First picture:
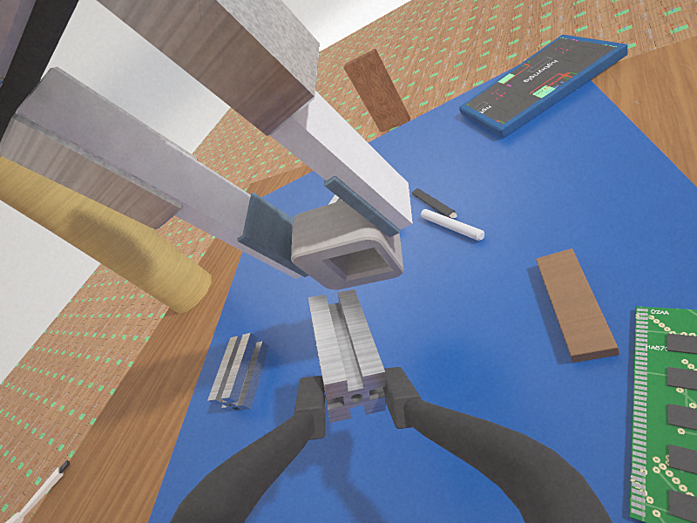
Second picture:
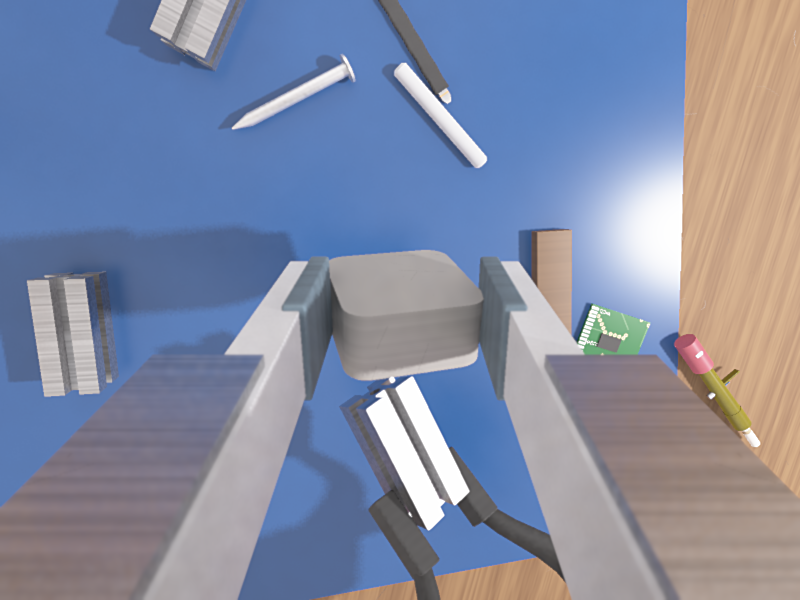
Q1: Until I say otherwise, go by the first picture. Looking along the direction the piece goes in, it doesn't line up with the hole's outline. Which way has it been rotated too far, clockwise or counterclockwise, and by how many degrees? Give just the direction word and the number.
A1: clockwise 24

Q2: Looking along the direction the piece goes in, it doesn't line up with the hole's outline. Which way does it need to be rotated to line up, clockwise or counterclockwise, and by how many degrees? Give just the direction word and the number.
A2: counterclockwise 24

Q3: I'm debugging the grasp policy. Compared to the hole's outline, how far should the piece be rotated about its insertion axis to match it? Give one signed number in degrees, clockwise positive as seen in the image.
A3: -24°

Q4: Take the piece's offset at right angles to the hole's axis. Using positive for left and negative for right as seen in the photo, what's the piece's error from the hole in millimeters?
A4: +12 mm

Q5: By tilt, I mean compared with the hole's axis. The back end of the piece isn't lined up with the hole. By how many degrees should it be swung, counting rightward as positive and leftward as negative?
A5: -10°

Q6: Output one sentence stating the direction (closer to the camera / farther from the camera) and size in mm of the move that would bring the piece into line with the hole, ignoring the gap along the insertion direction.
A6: Move it 5 mm closer to the camera.

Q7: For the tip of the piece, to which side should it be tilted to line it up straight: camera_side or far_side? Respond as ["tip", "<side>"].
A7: ["tip", "camera_side"]

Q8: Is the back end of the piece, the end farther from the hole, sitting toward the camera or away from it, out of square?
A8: Toward the camera

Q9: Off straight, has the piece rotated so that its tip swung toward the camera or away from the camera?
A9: Away from the camera
